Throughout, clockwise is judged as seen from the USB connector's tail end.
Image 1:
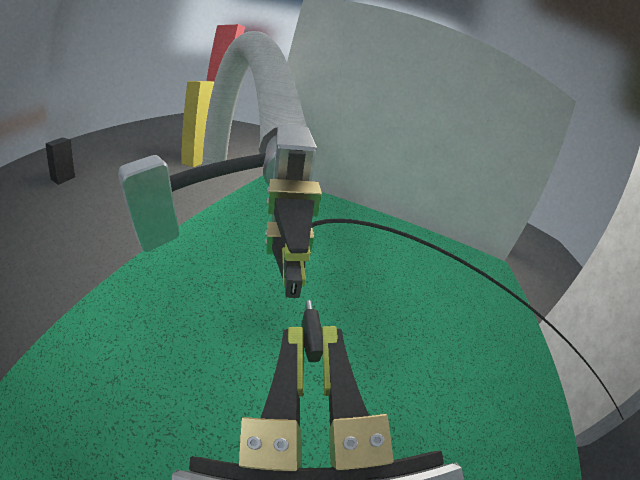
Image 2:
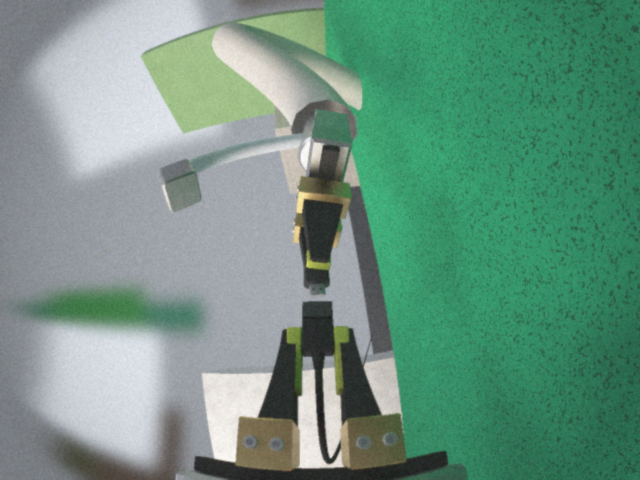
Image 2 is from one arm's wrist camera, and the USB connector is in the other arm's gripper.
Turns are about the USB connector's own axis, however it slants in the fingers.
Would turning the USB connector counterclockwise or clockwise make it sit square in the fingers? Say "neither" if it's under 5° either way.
Counterclockwise
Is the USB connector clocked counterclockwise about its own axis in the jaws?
No
